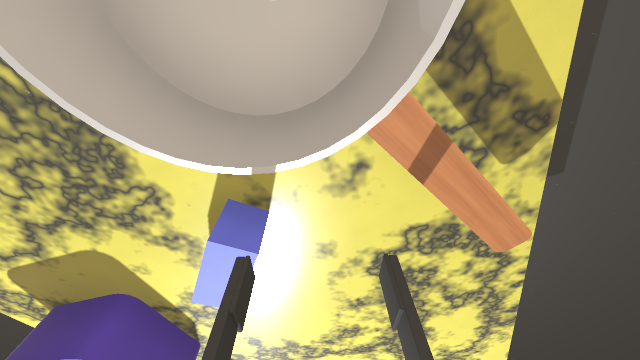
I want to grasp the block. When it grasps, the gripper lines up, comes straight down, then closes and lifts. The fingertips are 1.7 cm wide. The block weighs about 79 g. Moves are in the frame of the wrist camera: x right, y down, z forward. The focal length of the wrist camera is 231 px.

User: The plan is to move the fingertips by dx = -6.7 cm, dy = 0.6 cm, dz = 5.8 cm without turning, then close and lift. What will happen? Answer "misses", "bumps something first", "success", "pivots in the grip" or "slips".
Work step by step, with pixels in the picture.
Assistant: Open fingertips: (186, 244) and (271, 243)
Their height above the table: 1.6 cm
Way in: clear.
The fingers overlap it by 2.4 cm from their tips.
Width at the pads: 3.8 cm
Once gripped, the pads press on it head-on.
Weight: about 79 g
Center of mass: (230, 256), 0.9 cm horizontally from the middle of where it's gripped
The pads can hold that.
Answer: success
